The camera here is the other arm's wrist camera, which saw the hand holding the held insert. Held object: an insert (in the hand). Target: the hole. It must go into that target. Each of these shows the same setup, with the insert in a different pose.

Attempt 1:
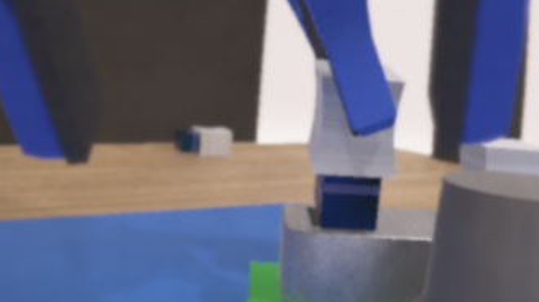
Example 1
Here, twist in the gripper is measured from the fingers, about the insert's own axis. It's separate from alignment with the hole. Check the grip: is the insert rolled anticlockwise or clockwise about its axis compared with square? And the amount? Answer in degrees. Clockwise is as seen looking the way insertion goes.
0 deg
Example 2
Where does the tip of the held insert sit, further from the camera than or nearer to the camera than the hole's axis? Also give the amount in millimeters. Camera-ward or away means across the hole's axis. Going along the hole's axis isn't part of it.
nearer, 6.0 mm
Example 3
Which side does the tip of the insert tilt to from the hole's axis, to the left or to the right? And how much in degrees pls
left, 1 deg
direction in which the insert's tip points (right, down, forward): [-0.10, 0.96, 0.26]

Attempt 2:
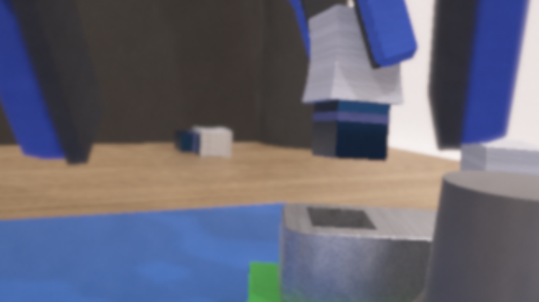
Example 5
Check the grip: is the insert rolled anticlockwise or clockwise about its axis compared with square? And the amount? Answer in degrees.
clockwise, 8 deg
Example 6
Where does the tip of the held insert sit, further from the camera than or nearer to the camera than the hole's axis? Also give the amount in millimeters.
further, 0.3 mm
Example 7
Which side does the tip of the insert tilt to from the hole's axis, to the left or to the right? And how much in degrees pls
right, 1 deg
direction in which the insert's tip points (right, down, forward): [-0.06, 1.00, 0.03]
